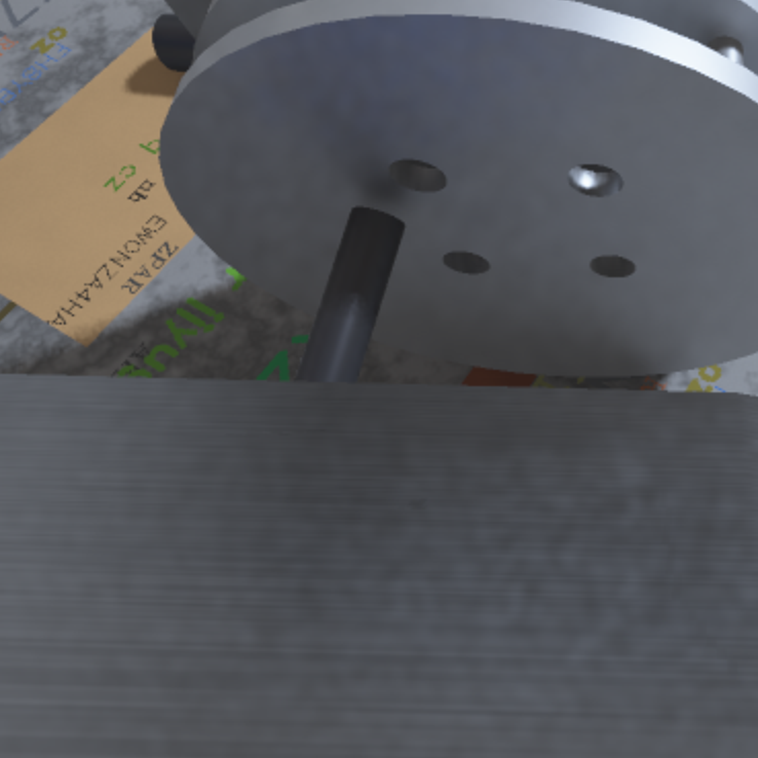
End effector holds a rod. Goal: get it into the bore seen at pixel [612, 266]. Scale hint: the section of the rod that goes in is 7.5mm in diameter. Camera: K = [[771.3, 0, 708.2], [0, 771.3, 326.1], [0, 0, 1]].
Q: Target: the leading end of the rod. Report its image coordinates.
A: [378, 218]
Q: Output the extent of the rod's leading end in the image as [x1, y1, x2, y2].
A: [351, 206, 405, 229]
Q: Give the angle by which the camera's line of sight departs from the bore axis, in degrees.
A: 61°
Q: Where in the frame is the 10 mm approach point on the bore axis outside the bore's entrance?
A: [608, 320]
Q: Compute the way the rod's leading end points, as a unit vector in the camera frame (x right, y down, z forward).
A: [0.18, -0.95, 0.26]
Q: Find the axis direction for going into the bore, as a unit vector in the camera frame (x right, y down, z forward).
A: [0.02, -0.91, 0.41]
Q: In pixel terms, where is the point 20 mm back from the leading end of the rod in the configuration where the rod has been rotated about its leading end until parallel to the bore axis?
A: [349, 345]
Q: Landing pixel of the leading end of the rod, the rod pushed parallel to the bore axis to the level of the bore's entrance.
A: [382, 200]
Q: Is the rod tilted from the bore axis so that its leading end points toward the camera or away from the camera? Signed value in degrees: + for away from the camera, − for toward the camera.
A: -11
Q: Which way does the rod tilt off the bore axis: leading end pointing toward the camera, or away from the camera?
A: toward
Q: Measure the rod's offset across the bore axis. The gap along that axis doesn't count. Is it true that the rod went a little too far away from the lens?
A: No
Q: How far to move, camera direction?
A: 8.2 mm away from the camera.
